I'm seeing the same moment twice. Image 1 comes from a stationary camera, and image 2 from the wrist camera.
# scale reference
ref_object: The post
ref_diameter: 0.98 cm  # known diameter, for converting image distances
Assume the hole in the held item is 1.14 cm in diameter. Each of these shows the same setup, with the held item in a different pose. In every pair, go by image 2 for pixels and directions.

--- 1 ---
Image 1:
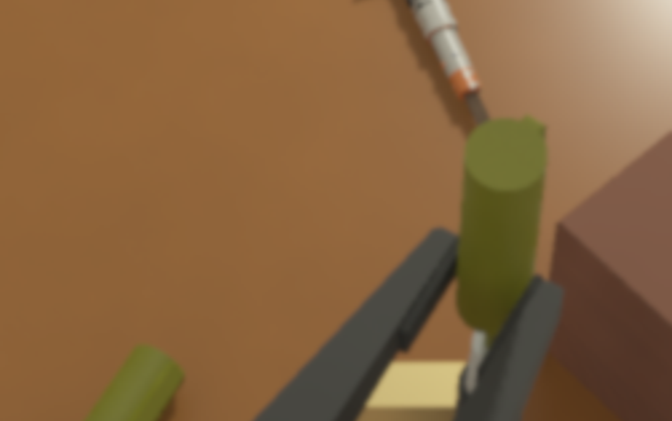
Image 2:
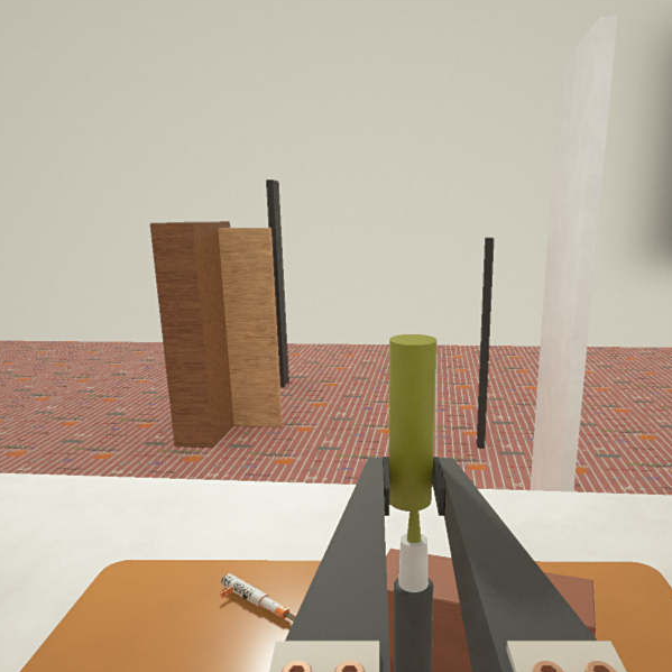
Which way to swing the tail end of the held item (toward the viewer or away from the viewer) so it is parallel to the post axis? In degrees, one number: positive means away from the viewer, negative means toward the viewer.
2

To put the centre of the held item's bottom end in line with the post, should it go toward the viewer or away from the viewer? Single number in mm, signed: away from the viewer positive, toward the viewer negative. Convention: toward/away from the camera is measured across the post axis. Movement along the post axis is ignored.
0

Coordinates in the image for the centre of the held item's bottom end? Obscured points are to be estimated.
(409, 501)

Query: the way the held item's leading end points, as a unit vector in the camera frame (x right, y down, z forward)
[0.00, 0.95, 0.32]

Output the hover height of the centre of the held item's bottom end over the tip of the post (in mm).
3 mm

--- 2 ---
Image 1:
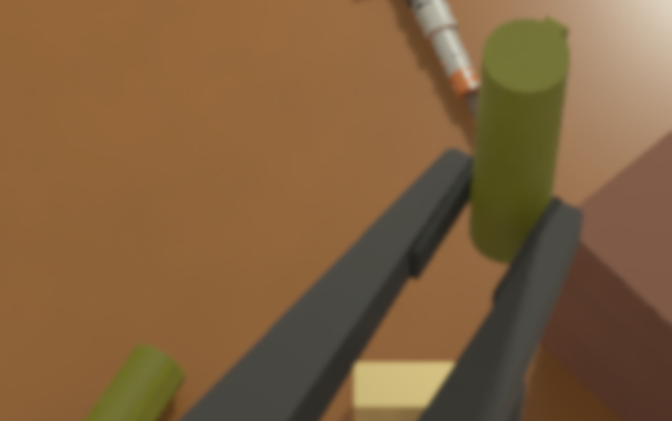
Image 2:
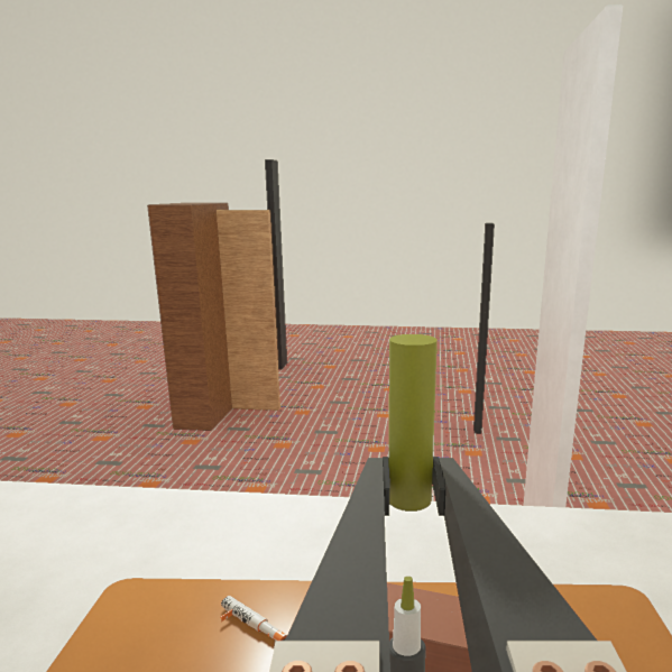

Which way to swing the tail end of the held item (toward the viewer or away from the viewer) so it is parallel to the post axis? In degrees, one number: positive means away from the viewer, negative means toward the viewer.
0

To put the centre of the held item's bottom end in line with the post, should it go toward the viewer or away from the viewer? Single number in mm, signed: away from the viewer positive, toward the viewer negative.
0

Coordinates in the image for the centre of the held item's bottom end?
(409, 501)

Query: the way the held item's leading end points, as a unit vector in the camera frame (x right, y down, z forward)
[0.00, 0.95, 0.32]

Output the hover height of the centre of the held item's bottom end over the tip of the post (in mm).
29 mm

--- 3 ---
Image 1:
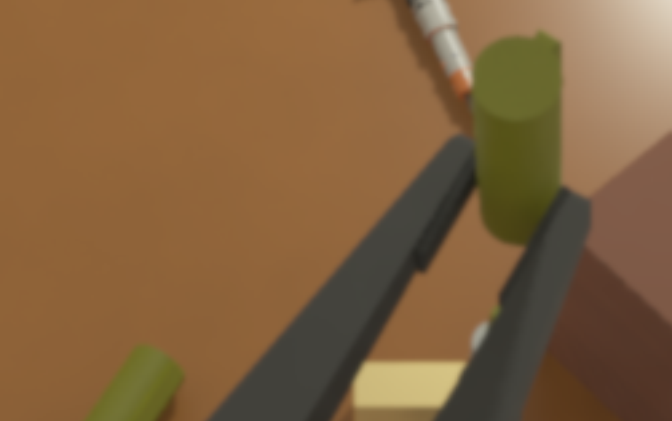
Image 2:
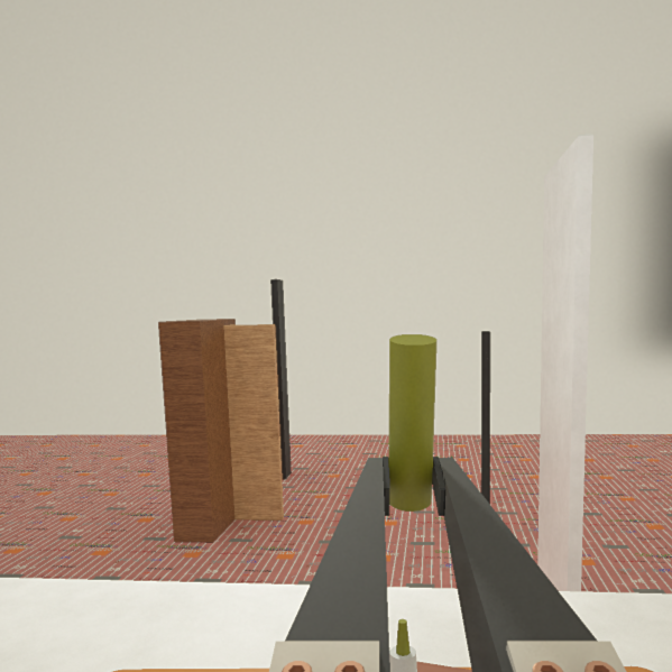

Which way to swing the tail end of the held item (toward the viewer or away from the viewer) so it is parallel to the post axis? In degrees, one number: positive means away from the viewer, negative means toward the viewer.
10

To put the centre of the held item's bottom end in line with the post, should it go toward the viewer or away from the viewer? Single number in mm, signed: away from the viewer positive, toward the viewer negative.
2

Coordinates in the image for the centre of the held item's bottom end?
(409, 501)

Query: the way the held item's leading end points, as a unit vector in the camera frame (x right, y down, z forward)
[0.00, 0.95, 0.32]

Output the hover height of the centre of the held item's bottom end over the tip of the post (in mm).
42 mm

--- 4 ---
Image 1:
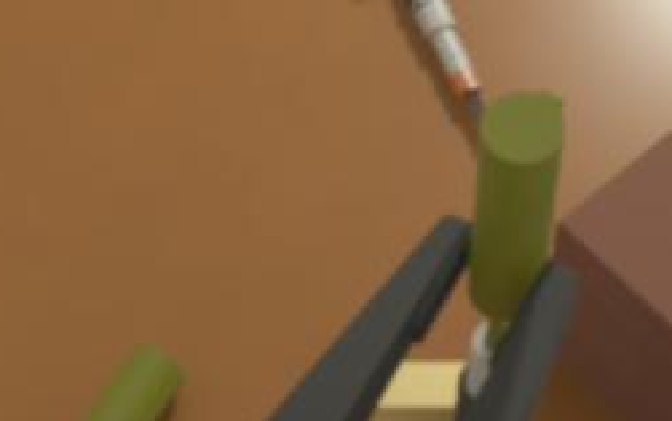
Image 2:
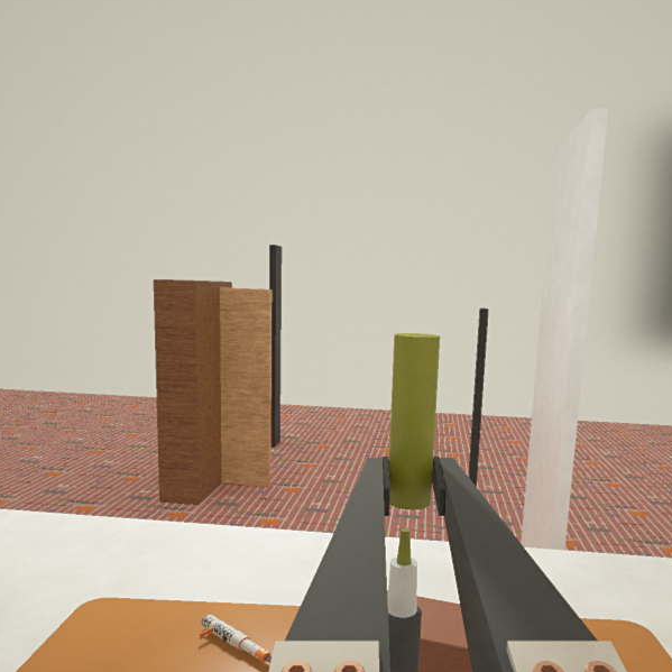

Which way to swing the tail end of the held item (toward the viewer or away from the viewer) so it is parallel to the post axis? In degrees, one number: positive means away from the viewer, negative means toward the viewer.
0

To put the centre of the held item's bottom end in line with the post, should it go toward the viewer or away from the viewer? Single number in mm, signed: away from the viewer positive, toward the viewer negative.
0

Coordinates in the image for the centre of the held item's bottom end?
(409, 502)

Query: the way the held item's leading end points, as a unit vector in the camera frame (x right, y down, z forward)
[-0.04, 0.98, 0.18]

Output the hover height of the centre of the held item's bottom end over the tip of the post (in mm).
9 mm

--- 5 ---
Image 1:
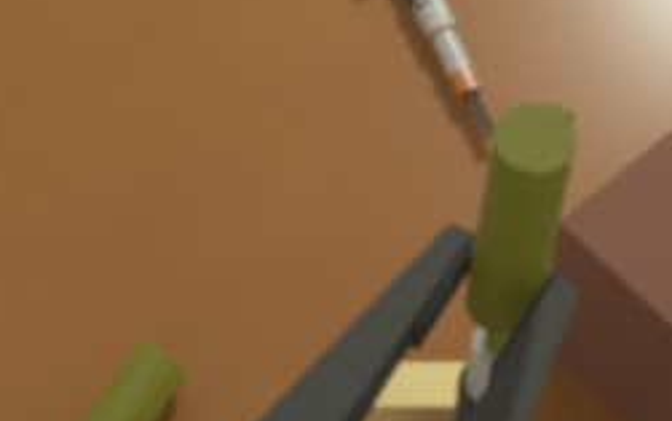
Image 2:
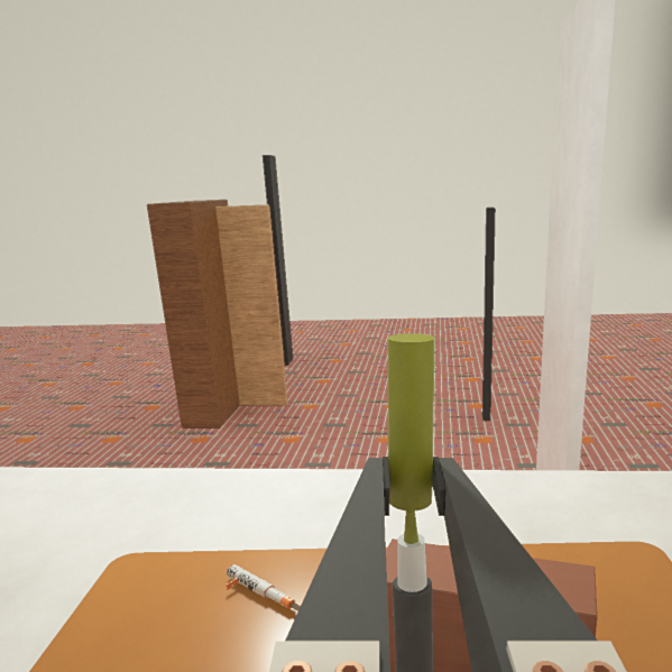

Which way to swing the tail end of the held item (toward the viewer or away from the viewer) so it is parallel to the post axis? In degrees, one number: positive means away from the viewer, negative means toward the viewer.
-3

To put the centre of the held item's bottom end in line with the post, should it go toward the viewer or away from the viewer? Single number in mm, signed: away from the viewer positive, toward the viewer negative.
-1

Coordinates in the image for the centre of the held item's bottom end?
(410, 501)

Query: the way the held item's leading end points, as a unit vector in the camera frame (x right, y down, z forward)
[0.01, 0.96, 0.28]

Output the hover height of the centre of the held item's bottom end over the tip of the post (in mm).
3 mm
